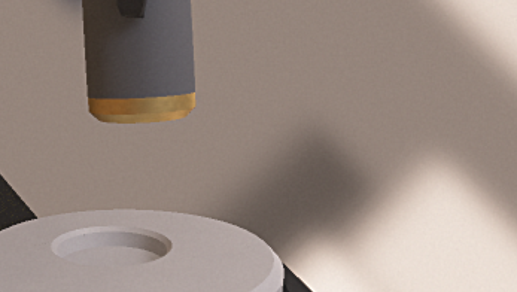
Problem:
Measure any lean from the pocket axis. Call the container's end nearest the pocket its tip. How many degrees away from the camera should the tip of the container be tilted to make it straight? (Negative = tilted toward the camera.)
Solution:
-2°
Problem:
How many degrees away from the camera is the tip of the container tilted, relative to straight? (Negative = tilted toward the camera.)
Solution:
2°
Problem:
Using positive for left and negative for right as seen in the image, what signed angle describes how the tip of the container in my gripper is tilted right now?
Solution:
-3°
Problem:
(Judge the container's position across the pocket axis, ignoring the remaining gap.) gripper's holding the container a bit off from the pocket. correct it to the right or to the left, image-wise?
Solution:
to the left
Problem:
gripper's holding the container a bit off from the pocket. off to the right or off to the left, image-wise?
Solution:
to the right
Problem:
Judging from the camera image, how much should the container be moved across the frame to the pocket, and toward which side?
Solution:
7 mm toward the left
